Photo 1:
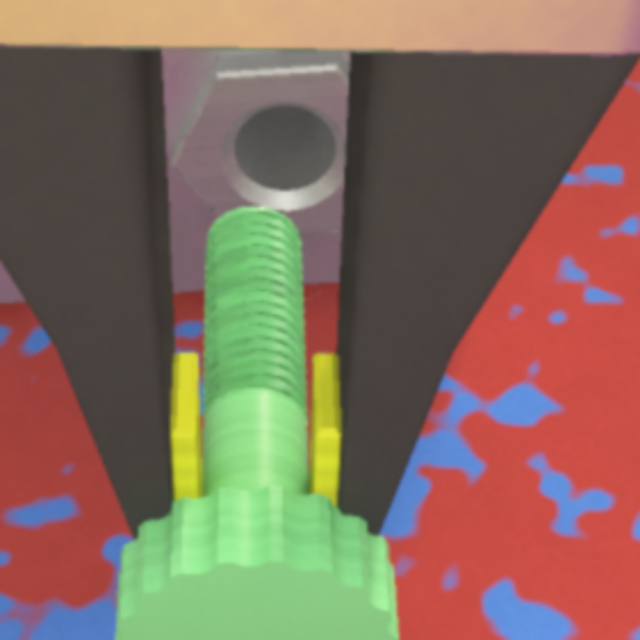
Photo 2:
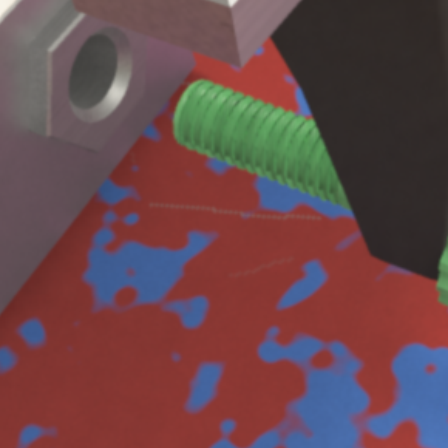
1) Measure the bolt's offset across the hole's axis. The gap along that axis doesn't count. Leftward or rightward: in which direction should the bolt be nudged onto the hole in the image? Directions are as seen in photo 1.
Rightward
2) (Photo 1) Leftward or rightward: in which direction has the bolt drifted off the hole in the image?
Leftward
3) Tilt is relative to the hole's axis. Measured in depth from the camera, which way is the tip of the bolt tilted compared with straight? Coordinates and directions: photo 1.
Toward the camera
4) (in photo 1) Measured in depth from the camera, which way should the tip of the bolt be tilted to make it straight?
Away from the camera
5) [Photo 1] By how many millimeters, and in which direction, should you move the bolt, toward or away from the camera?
4 mm away from the camera
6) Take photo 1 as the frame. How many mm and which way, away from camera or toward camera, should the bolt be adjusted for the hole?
4 mm away from the camera.
